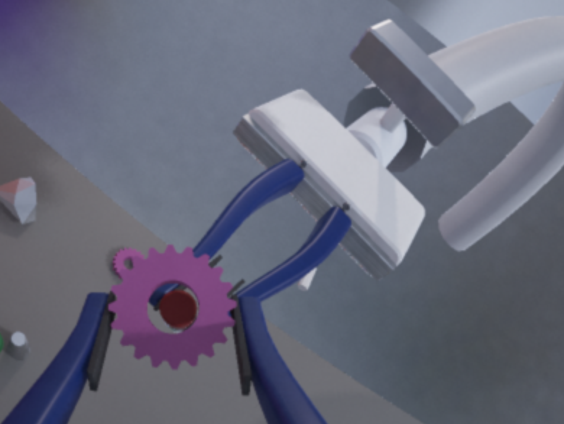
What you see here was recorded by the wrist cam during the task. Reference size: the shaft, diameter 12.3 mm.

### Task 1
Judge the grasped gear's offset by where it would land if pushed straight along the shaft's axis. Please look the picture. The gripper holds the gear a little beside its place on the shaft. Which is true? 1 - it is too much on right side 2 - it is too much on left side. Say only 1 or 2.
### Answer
2

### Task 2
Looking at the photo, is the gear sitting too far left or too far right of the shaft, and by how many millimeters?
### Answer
Too far left, 1 mm

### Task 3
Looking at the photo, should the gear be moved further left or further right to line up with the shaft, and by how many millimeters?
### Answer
Further right, 1 mm
